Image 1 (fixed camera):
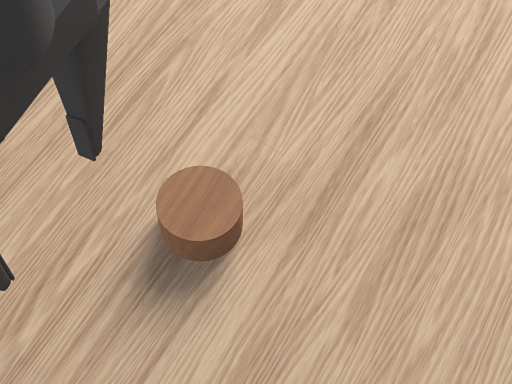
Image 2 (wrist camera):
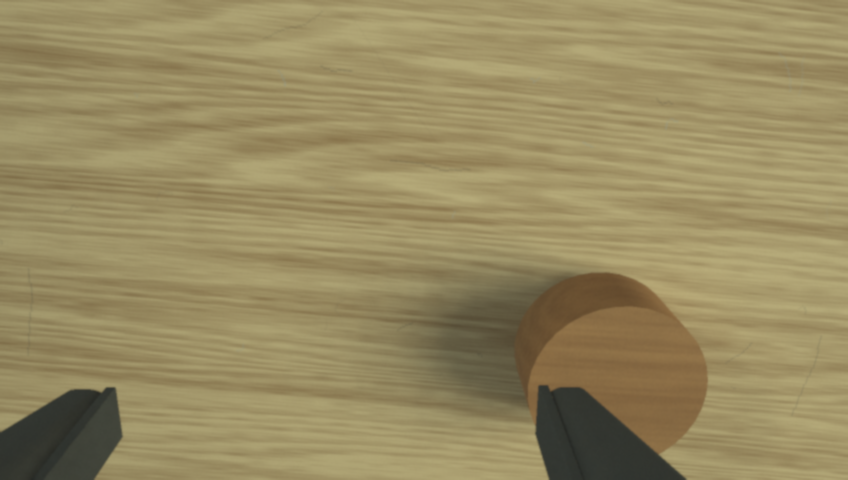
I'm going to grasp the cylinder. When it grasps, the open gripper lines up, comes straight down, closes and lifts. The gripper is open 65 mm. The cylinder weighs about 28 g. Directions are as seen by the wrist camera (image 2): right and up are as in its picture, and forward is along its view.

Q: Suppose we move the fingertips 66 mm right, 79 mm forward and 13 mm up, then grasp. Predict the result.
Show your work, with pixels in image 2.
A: Open fingertips: (494, 293) and (736, 292)
Their height above the table: 18 mm
Way in: clear.
The fingers overlap it by 7 mm from their tips.
They only catch its edge, so the first finger pushes it aside.
Answer: A finger catches its edge, and pushes it aside.
